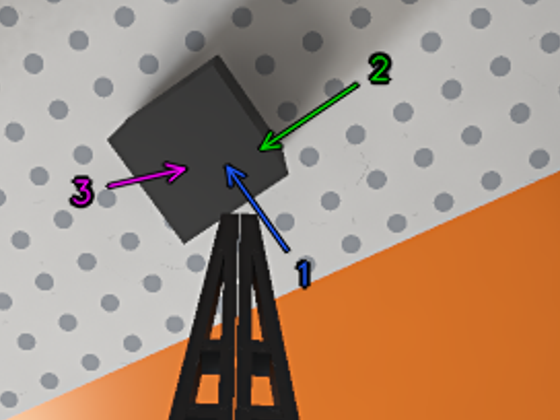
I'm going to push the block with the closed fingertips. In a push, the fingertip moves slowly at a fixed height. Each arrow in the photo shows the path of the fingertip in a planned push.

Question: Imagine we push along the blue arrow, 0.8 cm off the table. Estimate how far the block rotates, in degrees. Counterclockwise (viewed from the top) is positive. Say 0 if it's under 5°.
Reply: 0
